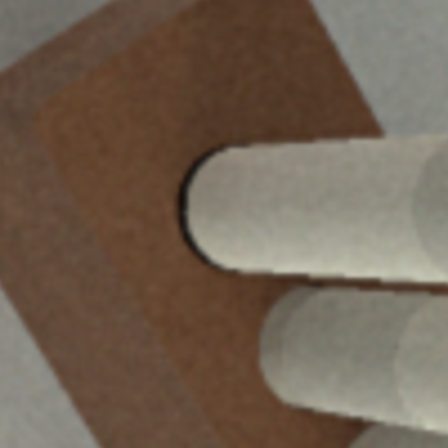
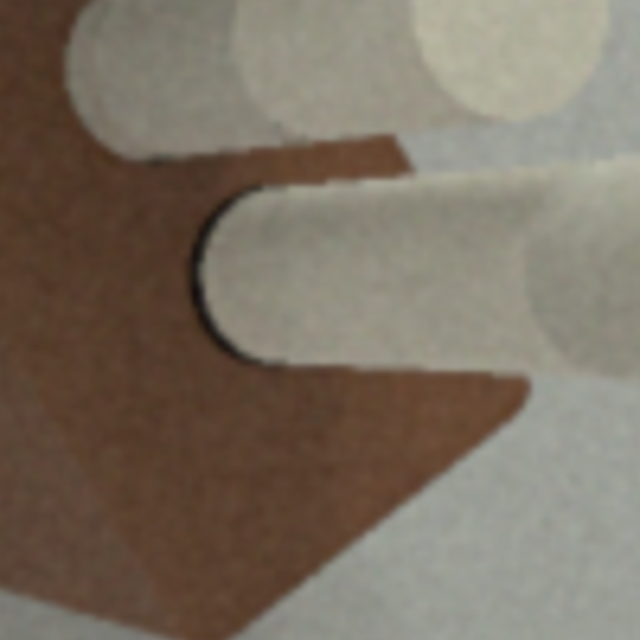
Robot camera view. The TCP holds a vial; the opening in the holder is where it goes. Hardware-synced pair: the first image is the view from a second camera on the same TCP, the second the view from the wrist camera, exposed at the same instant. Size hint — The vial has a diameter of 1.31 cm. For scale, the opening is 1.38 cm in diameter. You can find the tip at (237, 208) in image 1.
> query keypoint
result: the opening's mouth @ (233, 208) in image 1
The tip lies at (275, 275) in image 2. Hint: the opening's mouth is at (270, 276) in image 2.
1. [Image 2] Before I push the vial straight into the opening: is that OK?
Yes. It's lined up and straight, so push it straight in.
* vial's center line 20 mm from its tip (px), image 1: (331, 208)
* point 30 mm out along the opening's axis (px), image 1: (380, 205)
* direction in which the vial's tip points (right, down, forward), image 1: [-0.42, 0.03, 0.91]
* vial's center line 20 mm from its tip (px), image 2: (409, 272)
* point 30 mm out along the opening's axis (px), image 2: (480, 275)
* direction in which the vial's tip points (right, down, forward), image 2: [-0.42, 0.03, 0.91]
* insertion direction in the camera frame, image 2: [-0.42, 0.03, 0.91]
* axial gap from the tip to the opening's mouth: 1 mm
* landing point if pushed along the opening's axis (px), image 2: (270, 275)
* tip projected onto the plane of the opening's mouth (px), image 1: (234, 208)
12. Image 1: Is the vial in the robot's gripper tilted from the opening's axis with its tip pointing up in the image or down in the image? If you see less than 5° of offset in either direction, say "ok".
ok
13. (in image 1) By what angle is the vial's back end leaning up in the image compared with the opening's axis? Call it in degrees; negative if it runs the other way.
0
